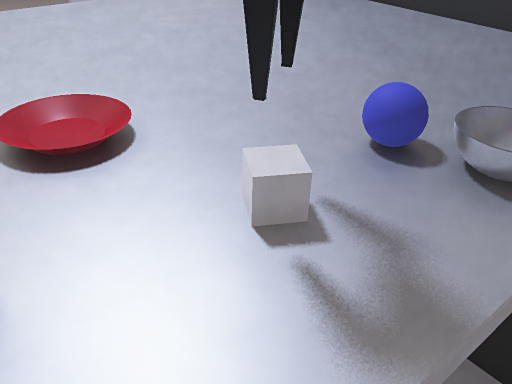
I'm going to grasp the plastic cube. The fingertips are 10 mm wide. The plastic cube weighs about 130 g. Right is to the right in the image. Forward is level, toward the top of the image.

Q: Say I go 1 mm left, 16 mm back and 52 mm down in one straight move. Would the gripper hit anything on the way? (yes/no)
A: no
